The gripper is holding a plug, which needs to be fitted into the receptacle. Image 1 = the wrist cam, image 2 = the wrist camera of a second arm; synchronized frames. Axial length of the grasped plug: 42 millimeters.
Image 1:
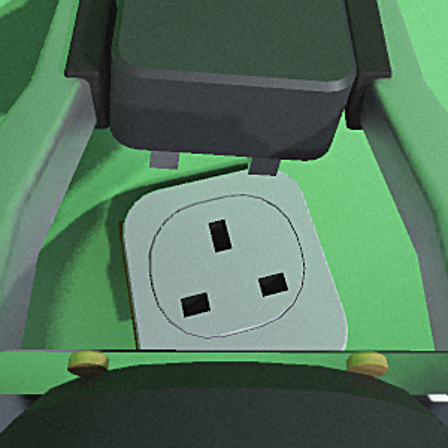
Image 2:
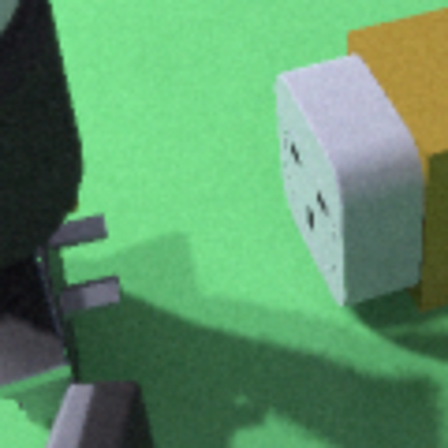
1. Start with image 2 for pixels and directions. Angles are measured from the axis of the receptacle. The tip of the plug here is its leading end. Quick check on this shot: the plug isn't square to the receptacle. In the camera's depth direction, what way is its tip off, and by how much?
Toward the camera, 5°
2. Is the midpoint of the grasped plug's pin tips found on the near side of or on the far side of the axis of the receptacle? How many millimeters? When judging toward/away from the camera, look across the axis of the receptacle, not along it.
2 mm to the far side
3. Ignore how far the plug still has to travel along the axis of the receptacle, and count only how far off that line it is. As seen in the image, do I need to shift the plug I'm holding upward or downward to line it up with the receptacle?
upward
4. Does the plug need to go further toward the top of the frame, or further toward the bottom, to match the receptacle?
Further toward the top
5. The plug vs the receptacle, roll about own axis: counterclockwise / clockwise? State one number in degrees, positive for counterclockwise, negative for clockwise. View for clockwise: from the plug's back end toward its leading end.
-14
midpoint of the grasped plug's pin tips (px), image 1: [213, 129]
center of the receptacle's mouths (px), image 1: [226, 260]
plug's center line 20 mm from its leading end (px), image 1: [223, 74]
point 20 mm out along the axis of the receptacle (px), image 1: [226, 226]
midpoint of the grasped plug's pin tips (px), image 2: [117, 274]
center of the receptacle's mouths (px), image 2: [309, 200]
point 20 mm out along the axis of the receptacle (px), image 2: [245, 219]
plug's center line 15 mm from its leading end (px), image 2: [66, 285]
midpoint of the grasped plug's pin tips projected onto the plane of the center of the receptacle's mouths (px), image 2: [312, 214]
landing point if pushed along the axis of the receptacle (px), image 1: [216, 248]
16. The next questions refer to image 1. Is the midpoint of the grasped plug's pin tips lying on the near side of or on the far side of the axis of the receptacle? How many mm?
3 mm to the far side
